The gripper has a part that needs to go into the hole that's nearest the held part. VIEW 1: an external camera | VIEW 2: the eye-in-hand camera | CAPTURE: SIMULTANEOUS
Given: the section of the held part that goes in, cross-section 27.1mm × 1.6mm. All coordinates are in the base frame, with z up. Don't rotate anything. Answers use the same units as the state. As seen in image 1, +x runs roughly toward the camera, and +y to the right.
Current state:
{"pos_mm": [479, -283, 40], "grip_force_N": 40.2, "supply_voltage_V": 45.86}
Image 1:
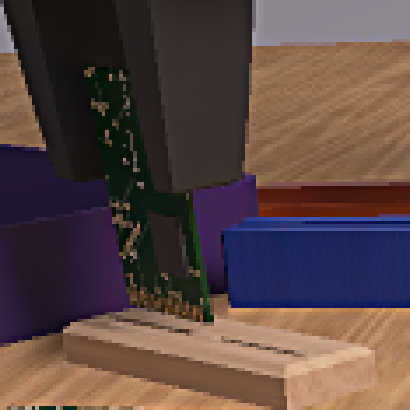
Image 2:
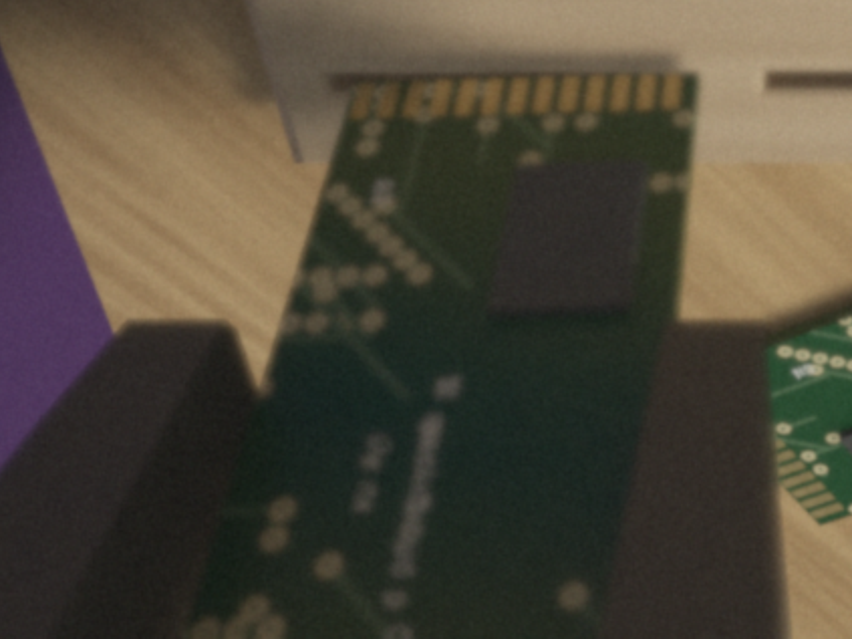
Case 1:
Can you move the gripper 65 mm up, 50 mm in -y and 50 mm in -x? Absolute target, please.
[429, -333, 105]
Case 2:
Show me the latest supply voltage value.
45.86 V
